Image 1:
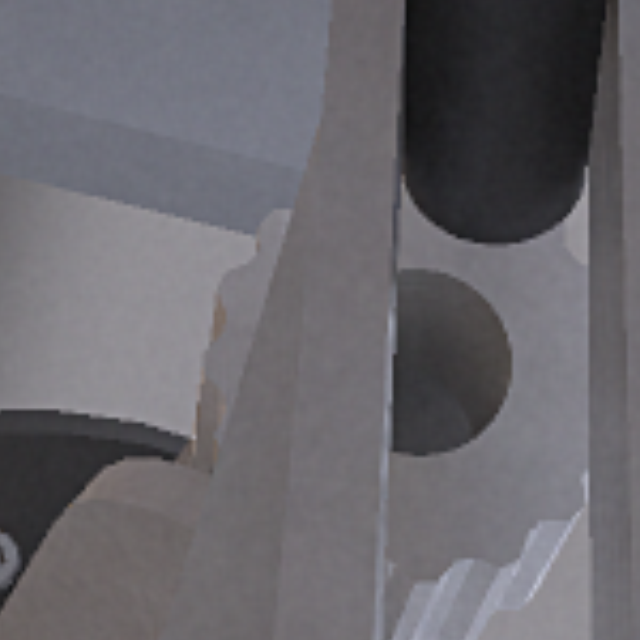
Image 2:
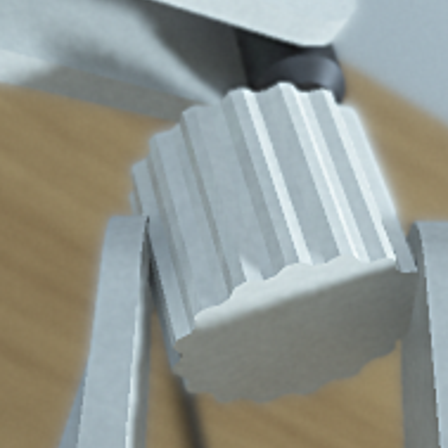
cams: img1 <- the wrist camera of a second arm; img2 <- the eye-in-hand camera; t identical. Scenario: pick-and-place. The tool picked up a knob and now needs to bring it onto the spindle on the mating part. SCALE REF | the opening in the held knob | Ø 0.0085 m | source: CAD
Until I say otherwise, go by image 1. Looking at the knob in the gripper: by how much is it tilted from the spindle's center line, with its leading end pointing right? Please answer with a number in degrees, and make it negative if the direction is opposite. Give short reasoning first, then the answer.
Leading end at (418,360)
10 mm back along its center line: (395,430)
If it were straight, that would be at (414,468)
The difference has a component of 21.6 px left
At about 20.94 px/mm, that's 21.6 / 20.94 = 1.0 mm
Its tail end leans asin(1.0 / 10) = 6° that way, so its leading end points right
So: 6
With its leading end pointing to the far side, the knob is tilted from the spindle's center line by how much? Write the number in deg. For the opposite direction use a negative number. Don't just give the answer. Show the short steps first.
Leading end at (418,360)
10 mm back along its center line: (395,430)
If it were straight, that would be at (414,468)
The difference has a component of 34.5 px to the far side
At about 19.65 px/mm, that's 34.5 / 19.65 = 1.8 mm
Its tail end leans asin(1.8 / 10) = 10° that way, so its leading end points to the near side
So: -10
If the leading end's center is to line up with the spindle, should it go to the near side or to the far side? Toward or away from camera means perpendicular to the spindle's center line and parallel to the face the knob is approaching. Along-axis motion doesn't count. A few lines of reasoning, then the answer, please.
Image 1: leading end at (418,360), spindle at (492,183)
Image 2: leading end at (247,166), spindle at (303,105)
Let g be the gap along the axis, d the offset away from image 1's camera, and s the offset to the right in image 1
s ≈ -2.9 mm
In image 1 it looks 7.9 mm out along the axis: 0.55 g - 0.84 d - 0.02 s = 7.9
In image 2 it looks 3.2 mm out along the axis: 0.66 g + 0.53 d - 0.52 s = 3.2
Solving: g = 6.6 mm, d = -5.0 mm
So: Far side
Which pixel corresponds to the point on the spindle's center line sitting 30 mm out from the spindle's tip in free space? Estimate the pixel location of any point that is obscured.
(469,503)
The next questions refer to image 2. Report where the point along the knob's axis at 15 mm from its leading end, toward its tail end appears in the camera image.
(300,329)
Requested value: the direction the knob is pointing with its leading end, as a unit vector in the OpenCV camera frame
[-0.28, -0.73, 0.63]
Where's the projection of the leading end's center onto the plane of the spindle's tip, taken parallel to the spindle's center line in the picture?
(234,111)
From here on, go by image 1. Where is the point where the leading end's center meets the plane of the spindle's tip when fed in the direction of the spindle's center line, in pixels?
(421,280)
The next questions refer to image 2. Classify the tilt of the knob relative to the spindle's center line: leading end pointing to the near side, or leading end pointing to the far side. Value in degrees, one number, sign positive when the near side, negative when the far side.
11
